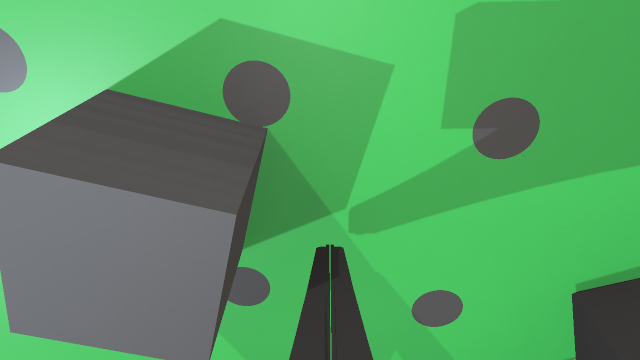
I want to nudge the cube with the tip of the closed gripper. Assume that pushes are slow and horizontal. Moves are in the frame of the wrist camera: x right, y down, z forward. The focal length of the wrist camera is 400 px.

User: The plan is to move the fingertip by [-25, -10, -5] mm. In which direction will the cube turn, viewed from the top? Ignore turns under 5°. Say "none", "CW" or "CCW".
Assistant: none
